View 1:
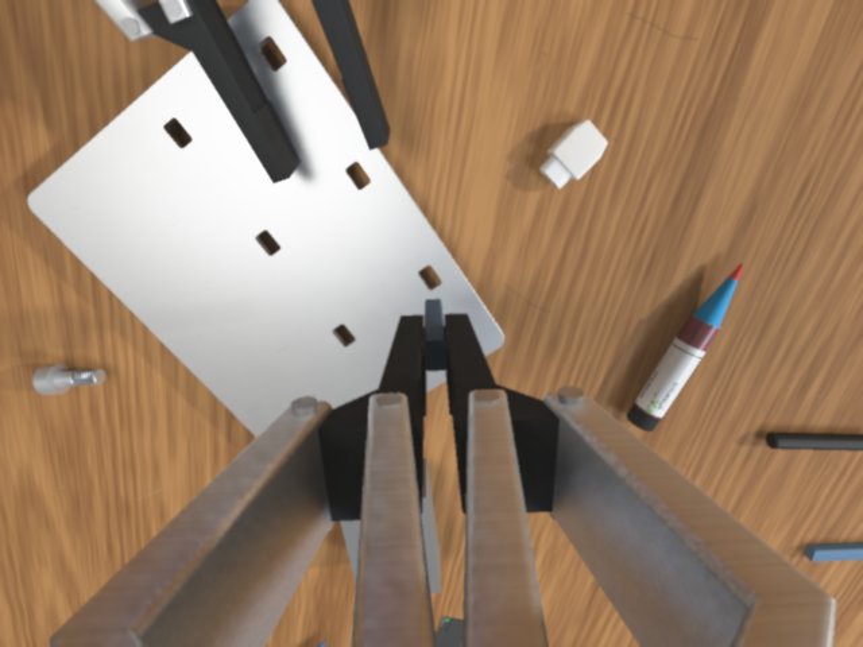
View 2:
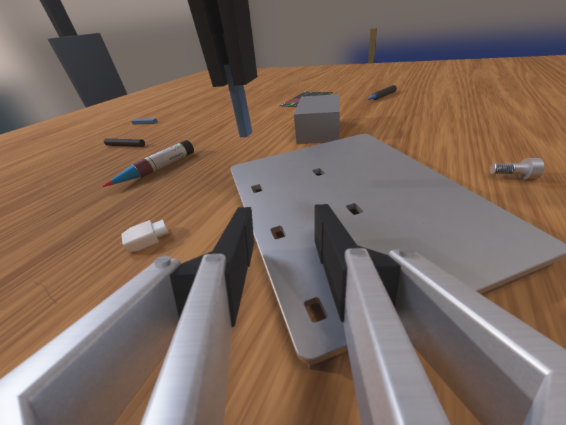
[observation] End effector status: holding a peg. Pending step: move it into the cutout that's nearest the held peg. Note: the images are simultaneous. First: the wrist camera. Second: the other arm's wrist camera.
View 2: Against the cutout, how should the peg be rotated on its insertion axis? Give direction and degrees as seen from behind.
Anticlockwise 32°
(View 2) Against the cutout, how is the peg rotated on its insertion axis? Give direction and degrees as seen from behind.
Clockwise 32°
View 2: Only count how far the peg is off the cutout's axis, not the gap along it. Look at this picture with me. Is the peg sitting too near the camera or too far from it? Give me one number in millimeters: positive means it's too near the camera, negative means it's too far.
-3 mm
